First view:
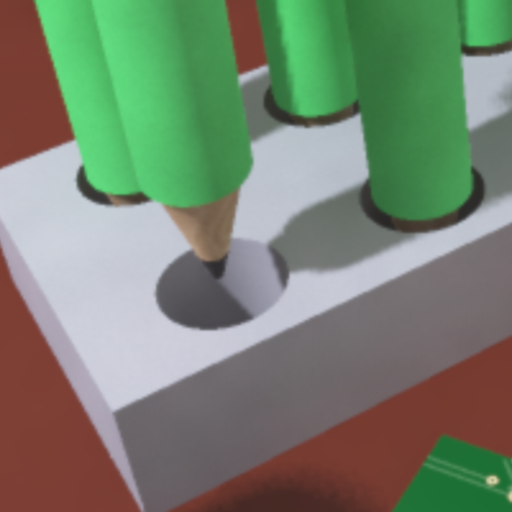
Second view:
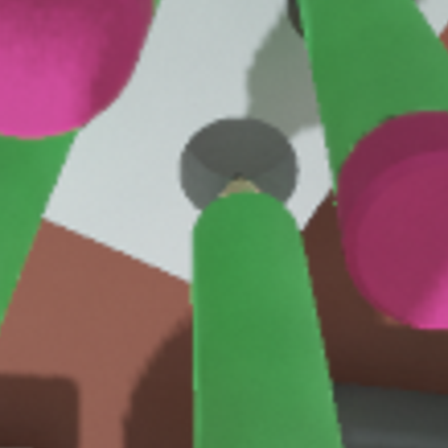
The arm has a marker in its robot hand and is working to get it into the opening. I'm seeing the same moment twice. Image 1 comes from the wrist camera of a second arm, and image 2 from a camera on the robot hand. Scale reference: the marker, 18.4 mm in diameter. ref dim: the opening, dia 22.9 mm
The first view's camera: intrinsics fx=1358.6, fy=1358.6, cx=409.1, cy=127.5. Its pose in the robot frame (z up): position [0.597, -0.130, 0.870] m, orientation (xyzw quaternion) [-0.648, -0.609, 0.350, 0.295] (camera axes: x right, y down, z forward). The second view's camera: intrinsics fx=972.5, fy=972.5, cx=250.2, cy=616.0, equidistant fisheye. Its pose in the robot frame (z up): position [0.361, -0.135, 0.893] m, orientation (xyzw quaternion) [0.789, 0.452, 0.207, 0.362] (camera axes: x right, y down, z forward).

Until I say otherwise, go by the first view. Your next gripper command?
Tilt the marker's tail end 4 deg to the far side, pivoting on its leading end. Then push it straight in.
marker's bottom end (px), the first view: [218, 275]
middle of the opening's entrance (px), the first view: [222, 282]
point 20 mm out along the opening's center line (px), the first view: [200, 190]
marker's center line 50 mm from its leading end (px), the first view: [166, 34]
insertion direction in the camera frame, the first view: [0.09, 0.81, 0.58]
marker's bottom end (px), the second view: [238, 178]
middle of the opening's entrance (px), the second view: [238, 171]
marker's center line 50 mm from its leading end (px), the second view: [255, 324]
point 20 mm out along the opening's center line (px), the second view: [237, 215]
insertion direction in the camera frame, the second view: [0.00, -0.76, 0.65]
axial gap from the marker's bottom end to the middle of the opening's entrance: 2.1 mm
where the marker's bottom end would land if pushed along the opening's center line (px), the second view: [238, 174]
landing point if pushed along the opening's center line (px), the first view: [220, 284]
